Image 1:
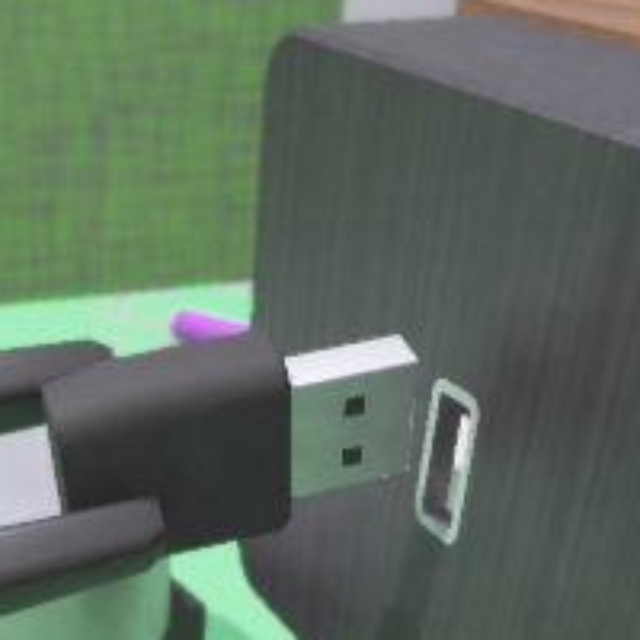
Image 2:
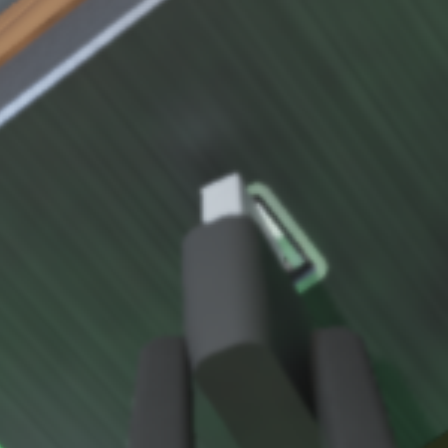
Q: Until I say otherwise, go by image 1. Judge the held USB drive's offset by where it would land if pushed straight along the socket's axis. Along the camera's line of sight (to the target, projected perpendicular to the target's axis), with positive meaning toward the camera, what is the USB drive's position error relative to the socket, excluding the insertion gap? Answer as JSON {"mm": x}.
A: {"mm": 3.0}

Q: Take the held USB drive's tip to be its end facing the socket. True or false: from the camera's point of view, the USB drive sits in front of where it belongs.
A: True

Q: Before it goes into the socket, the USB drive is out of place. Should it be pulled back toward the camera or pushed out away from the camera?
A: Pushed out

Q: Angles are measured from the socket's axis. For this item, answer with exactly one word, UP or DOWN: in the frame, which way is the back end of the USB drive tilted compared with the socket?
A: DOWN

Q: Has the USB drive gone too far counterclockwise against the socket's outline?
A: No

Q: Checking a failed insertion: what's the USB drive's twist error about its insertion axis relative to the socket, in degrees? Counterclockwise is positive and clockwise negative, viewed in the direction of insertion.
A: -9°

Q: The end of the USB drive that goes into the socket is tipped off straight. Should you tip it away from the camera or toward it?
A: away

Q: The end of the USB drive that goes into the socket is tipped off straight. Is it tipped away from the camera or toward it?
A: toward

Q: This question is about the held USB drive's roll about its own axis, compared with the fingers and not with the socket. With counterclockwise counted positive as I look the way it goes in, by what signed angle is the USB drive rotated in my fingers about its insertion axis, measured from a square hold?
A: 24°

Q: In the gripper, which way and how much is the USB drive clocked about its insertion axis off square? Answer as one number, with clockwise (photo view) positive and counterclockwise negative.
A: -24°

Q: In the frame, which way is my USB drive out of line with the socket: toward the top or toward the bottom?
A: top

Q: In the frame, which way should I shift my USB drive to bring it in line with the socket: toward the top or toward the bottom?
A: bottom

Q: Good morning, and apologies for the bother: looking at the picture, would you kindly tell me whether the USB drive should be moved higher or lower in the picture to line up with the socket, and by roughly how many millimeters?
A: Lower, by 5.8 mm
